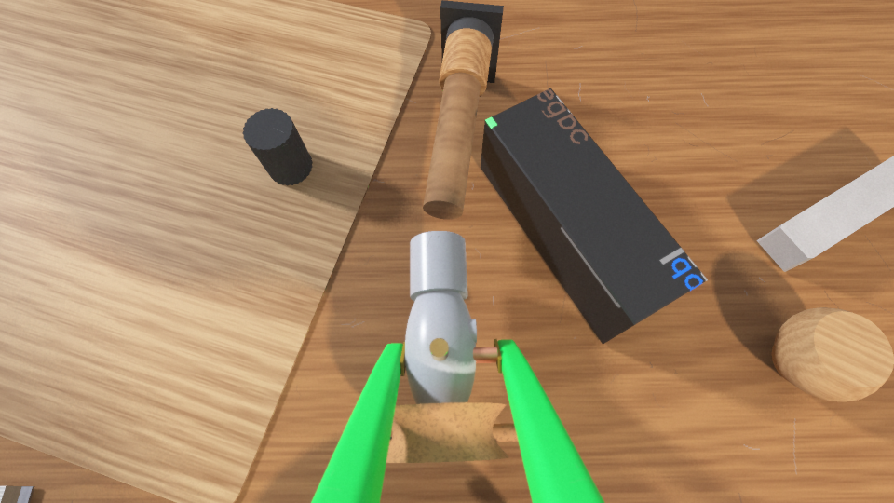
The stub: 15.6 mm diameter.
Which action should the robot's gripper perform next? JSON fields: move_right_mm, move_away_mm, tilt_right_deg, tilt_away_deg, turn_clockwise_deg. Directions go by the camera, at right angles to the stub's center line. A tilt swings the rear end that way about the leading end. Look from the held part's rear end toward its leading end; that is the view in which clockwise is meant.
{"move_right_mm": 0.0, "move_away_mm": 0.0, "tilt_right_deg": -10, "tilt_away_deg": 1, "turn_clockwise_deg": 0}
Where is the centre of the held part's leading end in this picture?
(437, 241)
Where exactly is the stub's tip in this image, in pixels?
(442, 210)
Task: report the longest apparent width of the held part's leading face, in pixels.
55 px
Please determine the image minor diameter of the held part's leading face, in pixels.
22 px
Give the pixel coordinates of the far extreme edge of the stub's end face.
(441, 218)
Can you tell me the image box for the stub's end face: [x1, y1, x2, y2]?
[422, 200, 462, 219]
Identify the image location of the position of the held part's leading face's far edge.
(436, 252)
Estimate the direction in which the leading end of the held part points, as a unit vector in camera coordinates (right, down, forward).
[-0.03, -0.93, 0.37]
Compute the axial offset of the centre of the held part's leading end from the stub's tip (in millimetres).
13.3 mm
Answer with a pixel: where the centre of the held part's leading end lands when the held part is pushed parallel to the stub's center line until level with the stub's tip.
(442, 210)
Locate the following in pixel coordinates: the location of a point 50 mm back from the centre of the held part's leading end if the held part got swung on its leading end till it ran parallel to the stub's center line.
(416, 377)
